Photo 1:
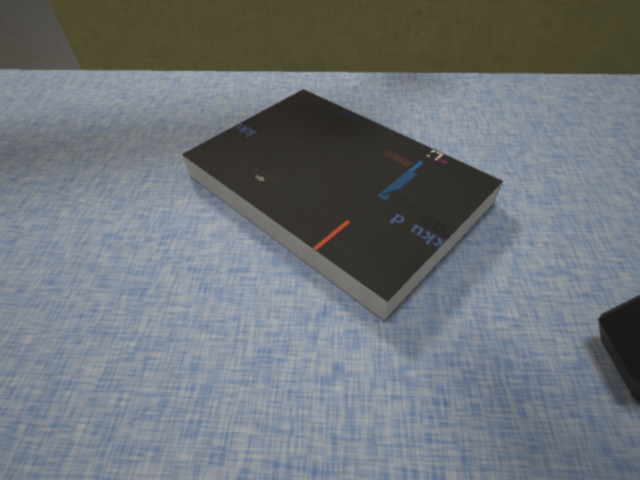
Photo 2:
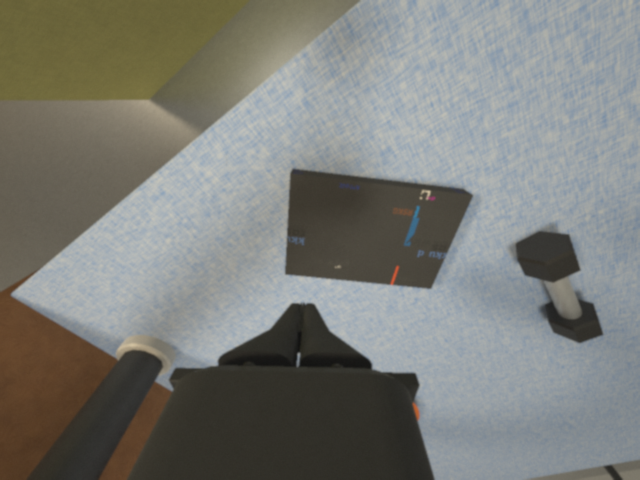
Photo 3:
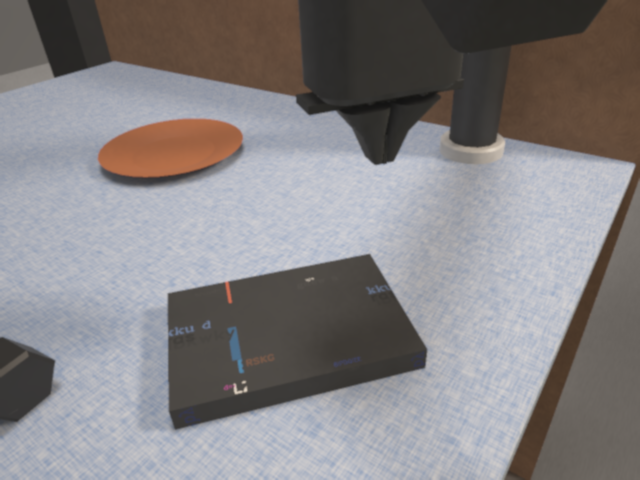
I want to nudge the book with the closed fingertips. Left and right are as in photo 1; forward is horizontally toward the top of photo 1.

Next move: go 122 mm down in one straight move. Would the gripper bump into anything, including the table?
No
